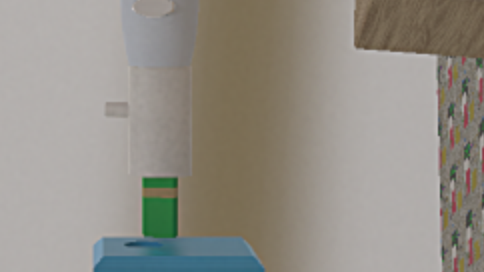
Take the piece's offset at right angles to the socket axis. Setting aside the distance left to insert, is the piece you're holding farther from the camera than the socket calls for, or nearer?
Farther

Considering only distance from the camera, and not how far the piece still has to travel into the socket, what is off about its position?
It is too far from the camera

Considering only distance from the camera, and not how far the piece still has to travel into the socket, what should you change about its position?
Move it closer to the camera

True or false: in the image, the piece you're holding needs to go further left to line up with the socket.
True
